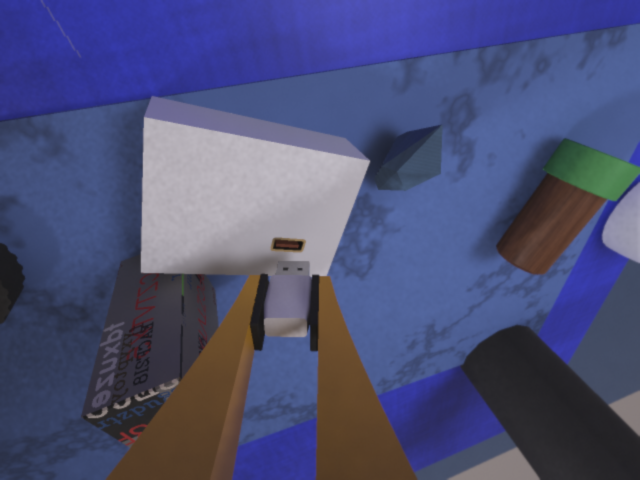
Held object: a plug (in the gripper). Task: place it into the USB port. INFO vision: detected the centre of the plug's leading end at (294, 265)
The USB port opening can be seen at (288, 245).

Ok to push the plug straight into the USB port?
Not yet. Swing the plug's tail end 16° right and 11° to the far side, pivoting on its tip. Turn it 16° clockwise, as seen from its tail end. Shift the plug 0.8 mm right and 2.4 mm to the near side. Then guide it straight in.
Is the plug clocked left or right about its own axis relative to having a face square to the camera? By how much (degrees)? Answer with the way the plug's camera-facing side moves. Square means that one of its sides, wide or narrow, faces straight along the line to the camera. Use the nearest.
8° left
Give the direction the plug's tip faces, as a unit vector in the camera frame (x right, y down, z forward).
[0.01, -0.49, 0.87]
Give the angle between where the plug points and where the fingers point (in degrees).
8
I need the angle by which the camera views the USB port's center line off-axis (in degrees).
38
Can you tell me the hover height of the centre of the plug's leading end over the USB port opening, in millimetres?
10.1
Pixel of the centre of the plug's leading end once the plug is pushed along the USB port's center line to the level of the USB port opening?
(288, 250)
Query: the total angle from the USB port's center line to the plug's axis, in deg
19
